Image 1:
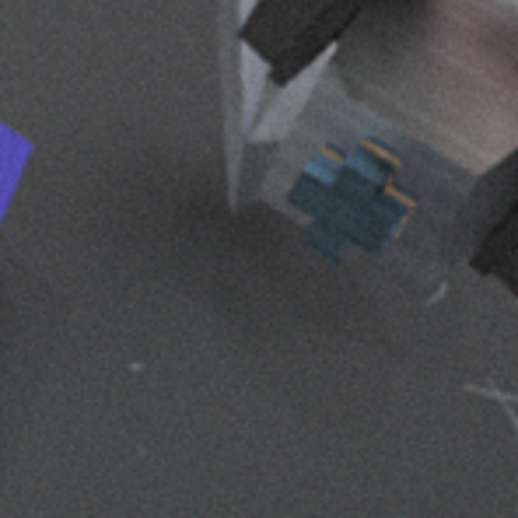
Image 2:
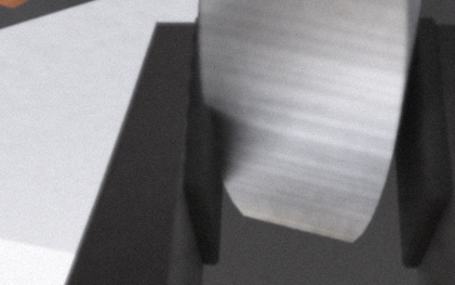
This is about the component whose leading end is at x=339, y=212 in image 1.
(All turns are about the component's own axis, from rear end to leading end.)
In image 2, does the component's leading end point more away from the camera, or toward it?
away

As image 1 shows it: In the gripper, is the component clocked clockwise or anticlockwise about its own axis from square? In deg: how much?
13.5° anticlockwise
